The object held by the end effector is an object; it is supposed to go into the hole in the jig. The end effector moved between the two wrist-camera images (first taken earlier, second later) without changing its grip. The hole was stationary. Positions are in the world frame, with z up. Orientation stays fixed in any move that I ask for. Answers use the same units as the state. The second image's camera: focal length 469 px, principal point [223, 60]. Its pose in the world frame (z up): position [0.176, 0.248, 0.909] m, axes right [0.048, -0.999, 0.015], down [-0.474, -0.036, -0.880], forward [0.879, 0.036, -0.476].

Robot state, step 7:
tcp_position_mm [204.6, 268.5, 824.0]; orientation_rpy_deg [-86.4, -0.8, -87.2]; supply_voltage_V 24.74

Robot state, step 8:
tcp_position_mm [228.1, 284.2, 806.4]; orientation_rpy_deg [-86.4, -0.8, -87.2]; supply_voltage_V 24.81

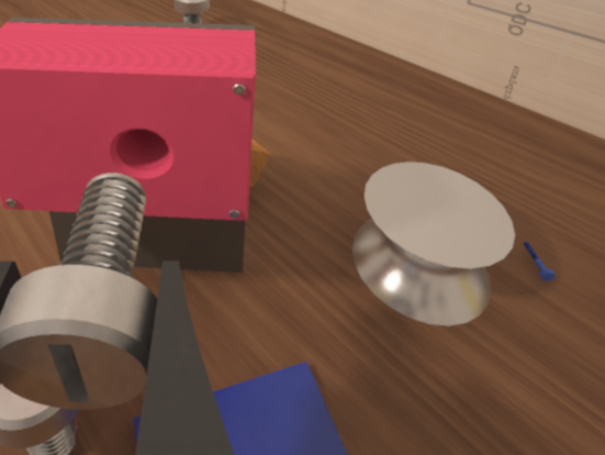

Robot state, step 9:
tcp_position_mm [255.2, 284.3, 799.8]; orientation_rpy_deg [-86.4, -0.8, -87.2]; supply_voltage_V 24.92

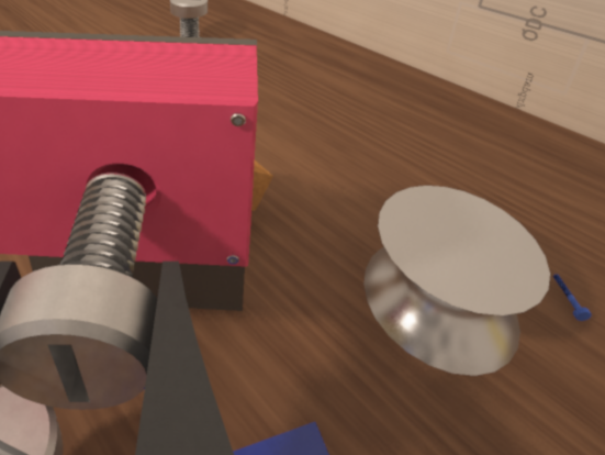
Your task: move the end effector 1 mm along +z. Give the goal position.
[255.2, 284.3, 800.8]
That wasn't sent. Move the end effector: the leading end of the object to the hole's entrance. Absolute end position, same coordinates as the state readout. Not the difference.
[257.8, 282.7, 797.8]
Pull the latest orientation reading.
[-86.4, -0.8, -87.2]
